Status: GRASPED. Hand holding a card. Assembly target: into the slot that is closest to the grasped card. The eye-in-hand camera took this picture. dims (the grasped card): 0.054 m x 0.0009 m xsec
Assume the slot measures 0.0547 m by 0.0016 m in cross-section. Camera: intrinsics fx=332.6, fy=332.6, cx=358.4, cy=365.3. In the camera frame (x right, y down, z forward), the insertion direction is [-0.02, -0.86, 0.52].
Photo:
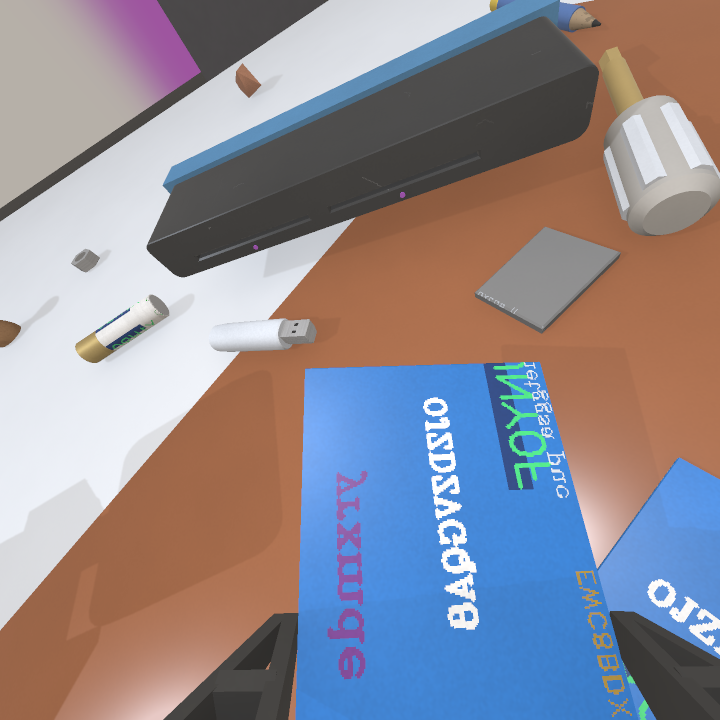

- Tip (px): [423, 365]
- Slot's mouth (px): [399, 183]
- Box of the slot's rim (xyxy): [331, 153, 476, 210]
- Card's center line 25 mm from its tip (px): [437, 480]
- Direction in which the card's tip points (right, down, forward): [-0.04, -0.92, 0.39]
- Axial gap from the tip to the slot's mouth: 78.0 mm
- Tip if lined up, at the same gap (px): [426, 372]
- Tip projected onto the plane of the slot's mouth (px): [396, 175]

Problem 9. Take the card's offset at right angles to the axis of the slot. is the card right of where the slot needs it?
no

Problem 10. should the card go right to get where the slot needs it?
yes

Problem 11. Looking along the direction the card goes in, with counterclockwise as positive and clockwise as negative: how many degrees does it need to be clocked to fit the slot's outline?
21°

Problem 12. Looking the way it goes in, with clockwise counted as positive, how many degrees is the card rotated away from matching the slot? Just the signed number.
+21

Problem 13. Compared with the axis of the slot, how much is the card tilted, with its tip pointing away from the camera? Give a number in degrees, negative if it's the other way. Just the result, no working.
-8

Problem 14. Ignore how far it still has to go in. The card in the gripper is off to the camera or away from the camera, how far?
To the camera, 3.3 mm.

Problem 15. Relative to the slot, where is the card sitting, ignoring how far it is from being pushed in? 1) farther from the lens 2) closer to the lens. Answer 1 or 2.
2
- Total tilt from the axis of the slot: 8°
